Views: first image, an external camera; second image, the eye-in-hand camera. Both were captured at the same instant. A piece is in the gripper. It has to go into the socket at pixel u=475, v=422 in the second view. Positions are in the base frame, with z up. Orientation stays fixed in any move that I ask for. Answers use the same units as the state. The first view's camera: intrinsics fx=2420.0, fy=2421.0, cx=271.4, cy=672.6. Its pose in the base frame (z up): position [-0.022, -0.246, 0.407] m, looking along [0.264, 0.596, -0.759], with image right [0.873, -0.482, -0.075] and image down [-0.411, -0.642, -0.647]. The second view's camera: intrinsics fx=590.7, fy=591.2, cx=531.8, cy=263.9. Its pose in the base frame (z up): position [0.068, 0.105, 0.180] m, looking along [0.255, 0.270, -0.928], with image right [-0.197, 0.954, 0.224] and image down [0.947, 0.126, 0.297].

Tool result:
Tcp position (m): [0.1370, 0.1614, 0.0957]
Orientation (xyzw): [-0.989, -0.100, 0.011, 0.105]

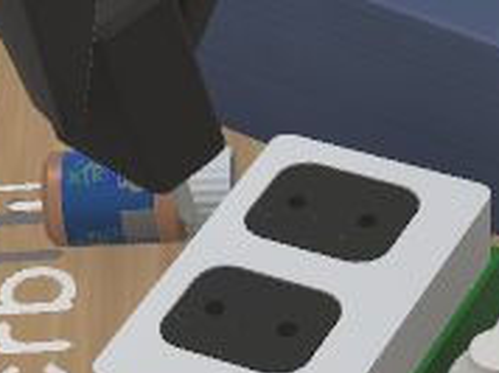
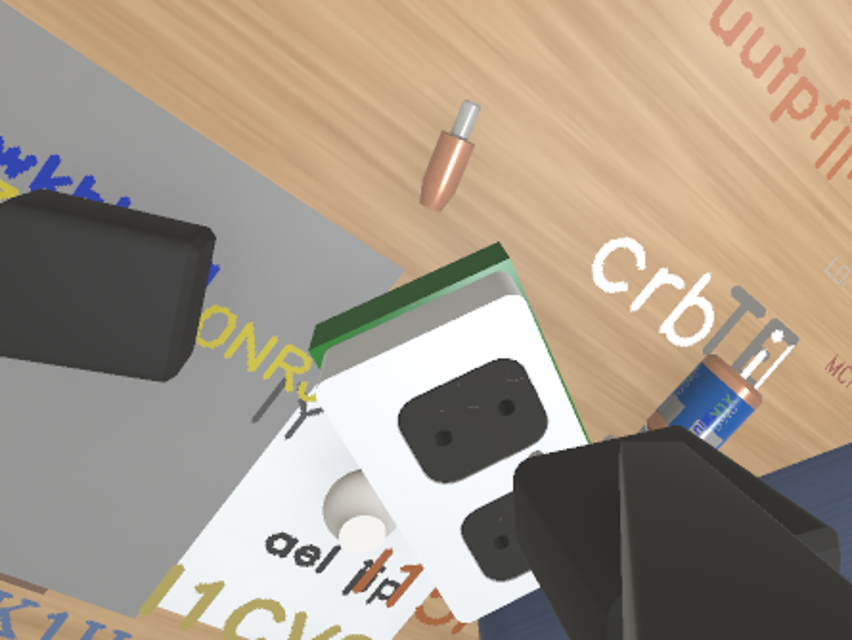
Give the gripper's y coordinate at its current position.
0.1614 m
